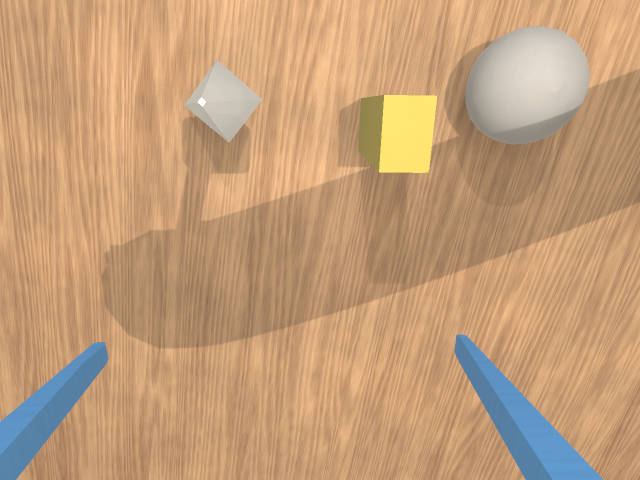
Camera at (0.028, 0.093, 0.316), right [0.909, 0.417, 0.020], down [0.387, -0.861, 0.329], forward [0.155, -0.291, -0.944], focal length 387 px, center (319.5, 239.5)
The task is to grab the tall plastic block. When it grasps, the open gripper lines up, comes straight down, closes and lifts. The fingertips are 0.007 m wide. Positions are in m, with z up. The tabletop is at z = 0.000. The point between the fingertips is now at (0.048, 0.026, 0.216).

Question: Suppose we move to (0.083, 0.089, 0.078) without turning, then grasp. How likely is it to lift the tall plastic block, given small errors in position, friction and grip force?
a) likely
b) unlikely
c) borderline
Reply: a

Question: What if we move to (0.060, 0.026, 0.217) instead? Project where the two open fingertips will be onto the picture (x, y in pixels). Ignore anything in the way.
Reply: (143, 366) and (489, 358)

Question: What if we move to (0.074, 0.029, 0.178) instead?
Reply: (220, 311) and (481, 306)
